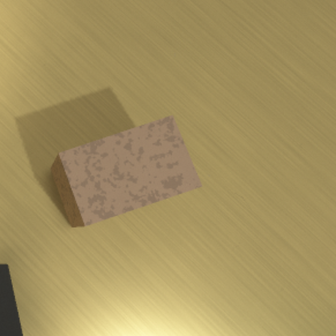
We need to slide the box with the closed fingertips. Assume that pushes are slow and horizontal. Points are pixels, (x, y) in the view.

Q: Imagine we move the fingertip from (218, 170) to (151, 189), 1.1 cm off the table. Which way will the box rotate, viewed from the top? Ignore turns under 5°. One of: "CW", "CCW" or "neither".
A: CW
